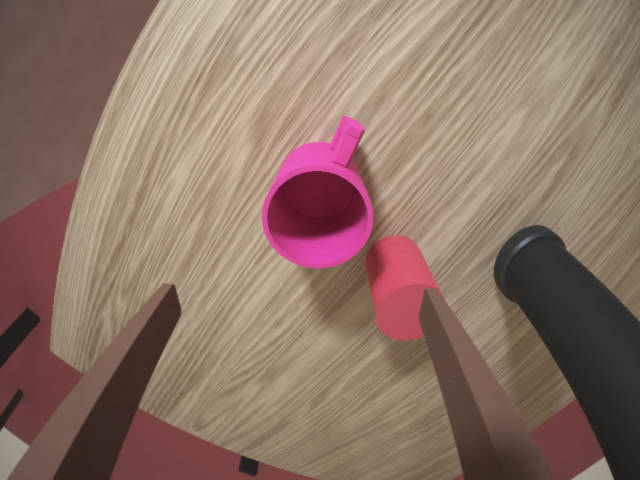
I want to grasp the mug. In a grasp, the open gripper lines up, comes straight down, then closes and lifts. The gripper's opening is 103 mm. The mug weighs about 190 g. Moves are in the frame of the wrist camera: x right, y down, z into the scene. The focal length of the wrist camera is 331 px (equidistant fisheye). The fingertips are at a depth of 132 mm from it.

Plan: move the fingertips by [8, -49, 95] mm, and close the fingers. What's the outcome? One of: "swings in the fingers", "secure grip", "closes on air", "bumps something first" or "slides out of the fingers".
secure grip

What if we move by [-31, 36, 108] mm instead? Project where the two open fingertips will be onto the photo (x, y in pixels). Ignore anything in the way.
[201, 318] and [335, 323]

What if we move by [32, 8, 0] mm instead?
[250, 320] and [487, 317]

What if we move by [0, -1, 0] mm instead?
[177, 294] and [421, 299]

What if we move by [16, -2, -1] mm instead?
[211, 295] and [458, 297]
